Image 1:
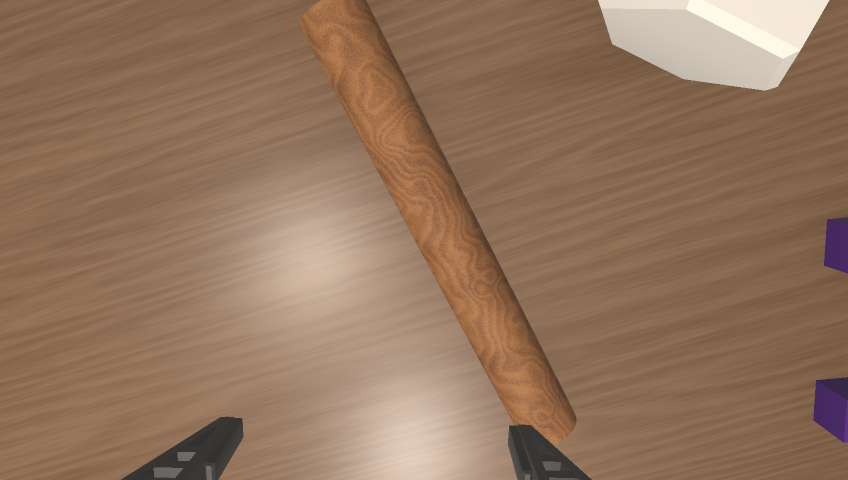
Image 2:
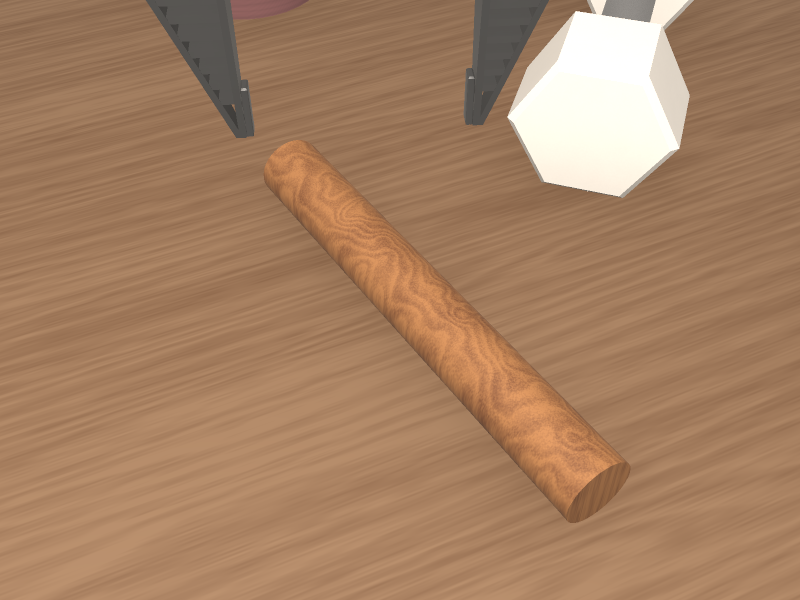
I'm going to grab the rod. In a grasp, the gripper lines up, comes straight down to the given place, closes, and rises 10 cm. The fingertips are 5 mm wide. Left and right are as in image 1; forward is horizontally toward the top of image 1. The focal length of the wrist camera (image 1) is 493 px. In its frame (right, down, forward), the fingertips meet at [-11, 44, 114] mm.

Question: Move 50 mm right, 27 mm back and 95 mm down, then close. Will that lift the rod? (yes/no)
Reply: no

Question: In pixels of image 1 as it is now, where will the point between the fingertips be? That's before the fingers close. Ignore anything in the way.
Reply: [513, 356]

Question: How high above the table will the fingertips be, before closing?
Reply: 23 mm

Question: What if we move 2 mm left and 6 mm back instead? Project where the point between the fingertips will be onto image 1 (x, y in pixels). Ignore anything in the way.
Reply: [368, 453]

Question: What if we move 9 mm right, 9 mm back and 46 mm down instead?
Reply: [417, 371]
